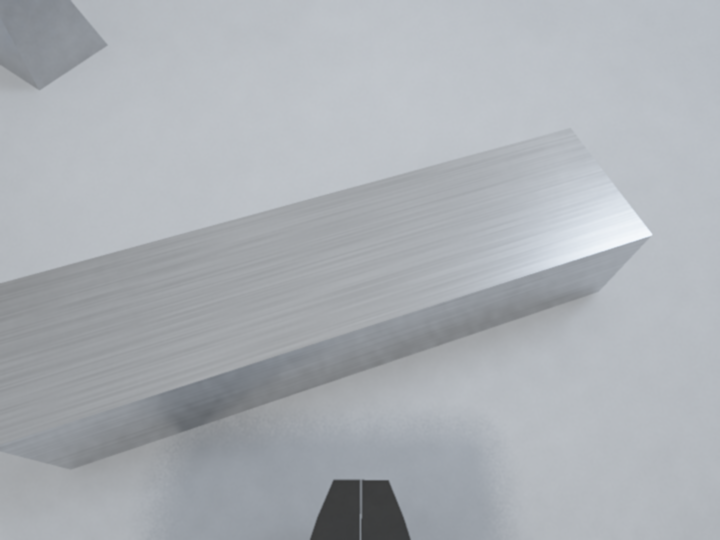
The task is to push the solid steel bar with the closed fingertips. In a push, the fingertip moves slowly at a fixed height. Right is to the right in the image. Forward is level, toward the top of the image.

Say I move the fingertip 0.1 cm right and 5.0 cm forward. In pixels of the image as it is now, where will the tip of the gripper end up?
[365, 279]

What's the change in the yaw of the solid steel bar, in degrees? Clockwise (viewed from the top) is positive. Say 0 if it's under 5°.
-9

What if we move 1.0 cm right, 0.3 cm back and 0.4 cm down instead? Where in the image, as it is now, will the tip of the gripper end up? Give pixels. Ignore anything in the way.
[409, 530]
